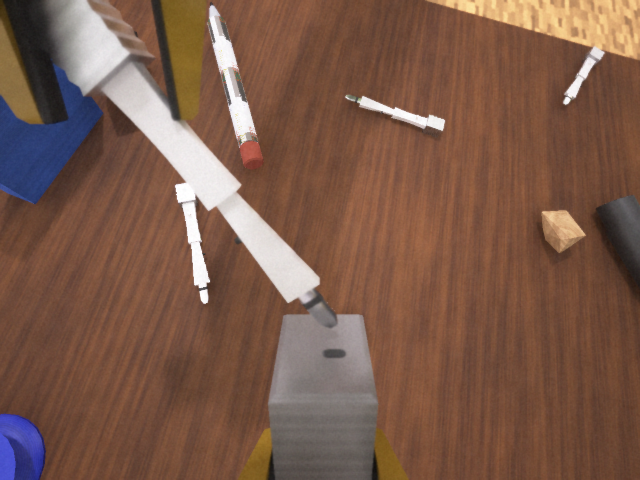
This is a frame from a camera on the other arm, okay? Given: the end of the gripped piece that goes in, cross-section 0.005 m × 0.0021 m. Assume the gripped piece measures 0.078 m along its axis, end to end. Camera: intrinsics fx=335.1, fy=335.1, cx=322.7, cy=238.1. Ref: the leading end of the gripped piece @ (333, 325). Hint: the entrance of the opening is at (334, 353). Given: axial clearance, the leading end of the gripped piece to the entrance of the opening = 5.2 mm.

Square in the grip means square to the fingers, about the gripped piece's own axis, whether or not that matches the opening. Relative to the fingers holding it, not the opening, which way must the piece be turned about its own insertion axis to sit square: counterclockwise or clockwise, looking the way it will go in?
Counterclockwise
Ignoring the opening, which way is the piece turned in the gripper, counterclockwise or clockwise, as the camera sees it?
It's turned clockwise in the gripper.
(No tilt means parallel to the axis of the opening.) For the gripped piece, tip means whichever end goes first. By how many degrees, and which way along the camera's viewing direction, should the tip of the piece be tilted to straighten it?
2° toward the camera
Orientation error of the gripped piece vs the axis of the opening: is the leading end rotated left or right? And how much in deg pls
right, 35 degrees
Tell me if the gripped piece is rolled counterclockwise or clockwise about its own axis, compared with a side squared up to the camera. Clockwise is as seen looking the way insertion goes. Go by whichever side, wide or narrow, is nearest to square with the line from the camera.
clockwise
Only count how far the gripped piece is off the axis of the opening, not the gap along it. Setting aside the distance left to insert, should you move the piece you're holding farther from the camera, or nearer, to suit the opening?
Nearer
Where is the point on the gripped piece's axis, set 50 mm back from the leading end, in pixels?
(184, 150)
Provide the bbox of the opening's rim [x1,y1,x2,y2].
[322, 349, 346, 357]
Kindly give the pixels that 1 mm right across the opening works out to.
4.3
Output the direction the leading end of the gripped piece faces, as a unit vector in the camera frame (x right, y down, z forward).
[0.57, 0.75, 0.35]
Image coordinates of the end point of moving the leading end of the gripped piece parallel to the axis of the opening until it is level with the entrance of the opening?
(333, 342)
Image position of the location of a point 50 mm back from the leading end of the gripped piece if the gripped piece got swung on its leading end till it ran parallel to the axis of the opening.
(337, 98)
